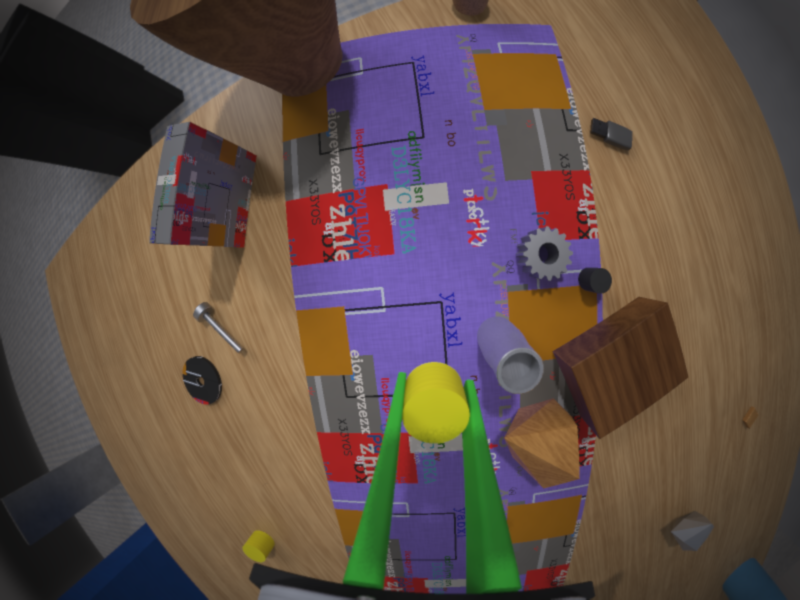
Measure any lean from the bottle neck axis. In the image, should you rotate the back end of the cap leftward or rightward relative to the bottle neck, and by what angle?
Leftward, 2°

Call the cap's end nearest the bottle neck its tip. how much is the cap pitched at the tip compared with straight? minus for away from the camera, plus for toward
+8°

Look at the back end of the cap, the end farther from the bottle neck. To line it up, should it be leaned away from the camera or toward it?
Toward it

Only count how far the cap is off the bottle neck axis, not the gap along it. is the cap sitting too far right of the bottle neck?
no

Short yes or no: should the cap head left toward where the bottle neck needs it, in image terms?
No

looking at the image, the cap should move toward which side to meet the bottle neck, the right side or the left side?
the right side
